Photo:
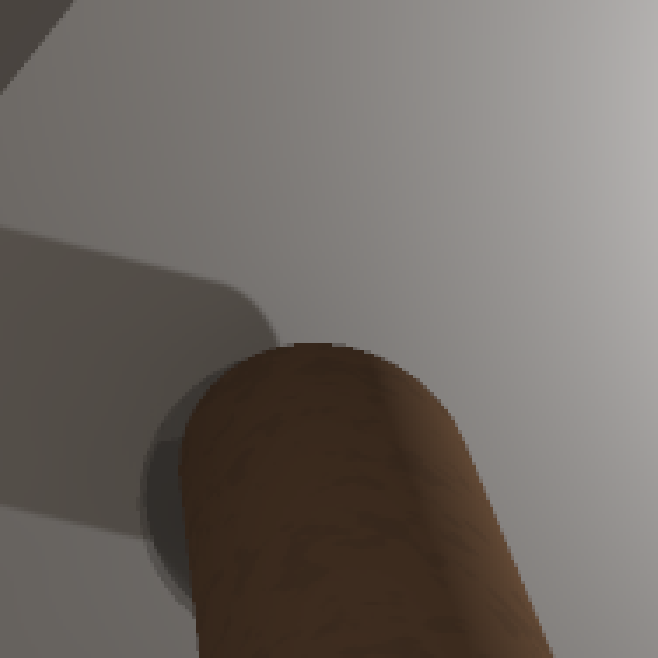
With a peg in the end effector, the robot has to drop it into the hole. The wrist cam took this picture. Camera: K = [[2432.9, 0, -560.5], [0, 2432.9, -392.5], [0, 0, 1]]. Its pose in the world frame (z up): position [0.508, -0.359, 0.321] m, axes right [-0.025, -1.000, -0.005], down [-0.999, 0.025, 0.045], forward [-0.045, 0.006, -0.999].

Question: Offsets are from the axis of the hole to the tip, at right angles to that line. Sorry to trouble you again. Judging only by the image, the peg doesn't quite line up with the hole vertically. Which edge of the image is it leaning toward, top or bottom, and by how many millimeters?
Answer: Top, 4 mm
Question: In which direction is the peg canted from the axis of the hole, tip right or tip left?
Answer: right
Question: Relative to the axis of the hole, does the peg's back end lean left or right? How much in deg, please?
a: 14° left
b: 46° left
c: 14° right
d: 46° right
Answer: a
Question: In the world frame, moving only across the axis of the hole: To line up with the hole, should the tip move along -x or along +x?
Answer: -x
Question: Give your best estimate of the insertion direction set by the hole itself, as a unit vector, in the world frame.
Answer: [0.00, 0.00, -1.00]
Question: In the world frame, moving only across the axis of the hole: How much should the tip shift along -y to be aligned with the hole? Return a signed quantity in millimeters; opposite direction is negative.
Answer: 0
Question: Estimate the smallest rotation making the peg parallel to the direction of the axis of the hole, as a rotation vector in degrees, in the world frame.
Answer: [14, 0, 0]
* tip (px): (324, 480)
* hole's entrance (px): (290, 500)
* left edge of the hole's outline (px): (148, 500)
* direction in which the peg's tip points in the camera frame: [0.25, -0.05, 0.97]
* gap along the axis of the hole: 5 mm
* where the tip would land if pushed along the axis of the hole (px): (293, 445)
